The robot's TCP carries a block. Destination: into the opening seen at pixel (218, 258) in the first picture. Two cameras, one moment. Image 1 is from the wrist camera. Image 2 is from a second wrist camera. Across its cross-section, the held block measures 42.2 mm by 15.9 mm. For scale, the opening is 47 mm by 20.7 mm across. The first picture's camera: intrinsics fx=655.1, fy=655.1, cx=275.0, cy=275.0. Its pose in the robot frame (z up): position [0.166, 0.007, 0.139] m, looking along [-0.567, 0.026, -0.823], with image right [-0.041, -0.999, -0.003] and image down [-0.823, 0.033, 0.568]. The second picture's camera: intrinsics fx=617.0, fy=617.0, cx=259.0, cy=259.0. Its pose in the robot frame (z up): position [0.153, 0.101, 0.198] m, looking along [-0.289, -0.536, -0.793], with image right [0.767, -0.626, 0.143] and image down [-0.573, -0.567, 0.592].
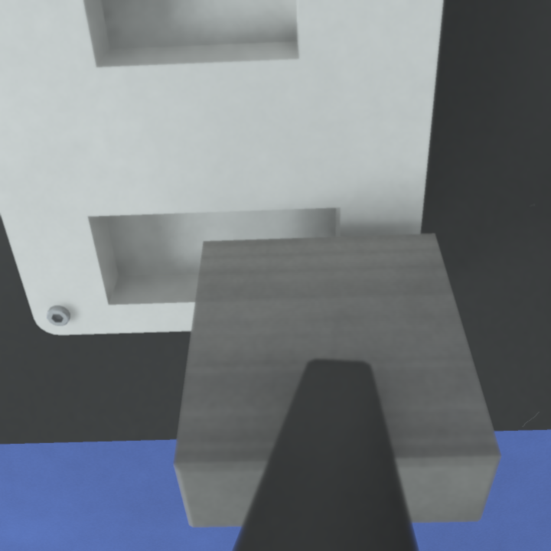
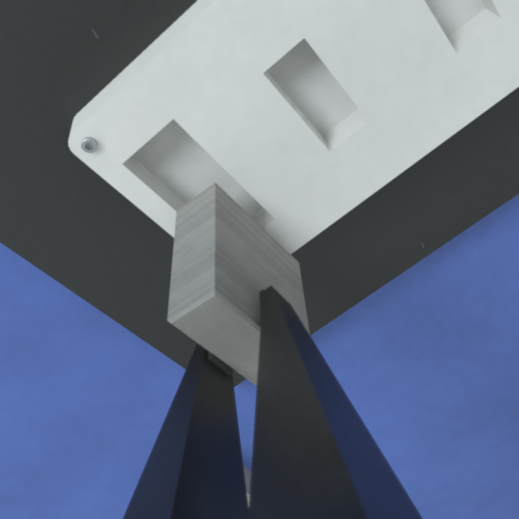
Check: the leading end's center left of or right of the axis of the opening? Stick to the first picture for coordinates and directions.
right

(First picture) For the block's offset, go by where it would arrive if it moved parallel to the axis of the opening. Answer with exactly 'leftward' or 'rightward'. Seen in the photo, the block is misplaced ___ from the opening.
rightward

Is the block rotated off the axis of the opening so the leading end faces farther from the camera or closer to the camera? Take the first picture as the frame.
closer

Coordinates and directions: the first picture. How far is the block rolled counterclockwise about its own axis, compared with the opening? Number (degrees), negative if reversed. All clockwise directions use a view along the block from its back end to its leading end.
0

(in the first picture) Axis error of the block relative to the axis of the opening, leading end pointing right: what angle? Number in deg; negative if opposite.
0
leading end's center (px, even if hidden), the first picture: (318, 267)
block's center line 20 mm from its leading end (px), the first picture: (324, 344)
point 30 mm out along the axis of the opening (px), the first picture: (204, 363)
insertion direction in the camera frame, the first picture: [0.00, -0.57, 0.82]
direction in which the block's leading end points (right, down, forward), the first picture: [0.00, -0.66, 0.75]
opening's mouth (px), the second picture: (202, 192)
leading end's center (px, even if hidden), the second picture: (240, 236)
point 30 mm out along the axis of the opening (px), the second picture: (209, 248)
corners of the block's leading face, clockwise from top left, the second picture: (180, 209), (215, 184), (295, 260), (262, 281)
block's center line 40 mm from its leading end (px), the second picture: (244, 327)
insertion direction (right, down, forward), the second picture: [-0.14, -0.59, 0.79]
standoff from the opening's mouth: 2.4 mm
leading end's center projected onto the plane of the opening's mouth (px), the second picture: (239, 231)
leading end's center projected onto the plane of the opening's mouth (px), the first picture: (317, 260)

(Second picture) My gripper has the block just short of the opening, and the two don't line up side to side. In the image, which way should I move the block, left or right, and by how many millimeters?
Left, 9.4 mm

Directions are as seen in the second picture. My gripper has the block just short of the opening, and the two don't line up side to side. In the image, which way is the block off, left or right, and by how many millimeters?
Right, 9.4 mm

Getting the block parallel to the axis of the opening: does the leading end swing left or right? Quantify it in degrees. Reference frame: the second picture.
left, 6°
